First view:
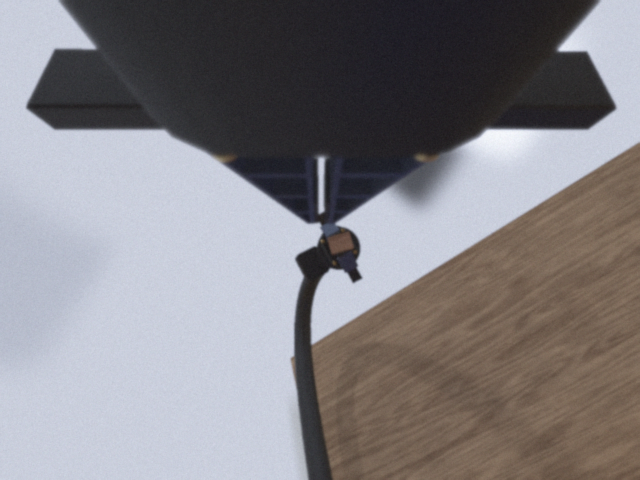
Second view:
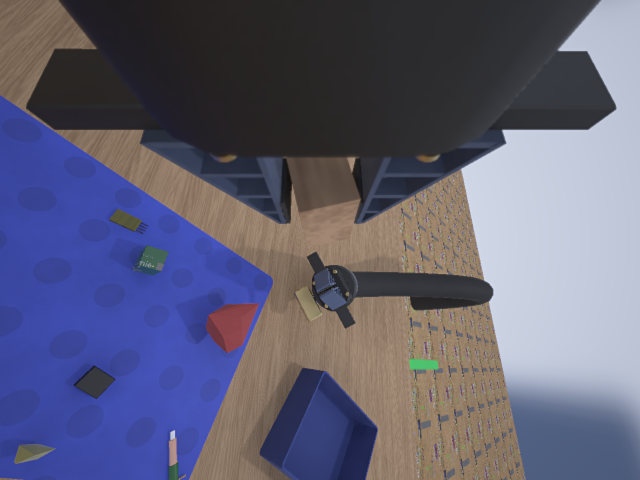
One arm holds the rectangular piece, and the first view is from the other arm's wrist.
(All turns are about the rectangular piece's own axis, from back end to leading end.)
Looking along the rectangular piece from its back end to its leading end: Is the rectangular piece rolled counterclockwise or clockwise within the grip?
counterclockwise

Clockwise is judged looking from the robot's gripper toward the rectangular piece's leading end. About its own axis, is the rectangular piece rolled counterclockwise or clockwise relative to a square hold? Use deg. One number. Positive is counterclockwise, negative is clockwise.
13

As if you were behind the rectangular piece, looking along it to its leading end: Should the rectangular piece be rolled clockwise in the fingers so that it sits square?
yes
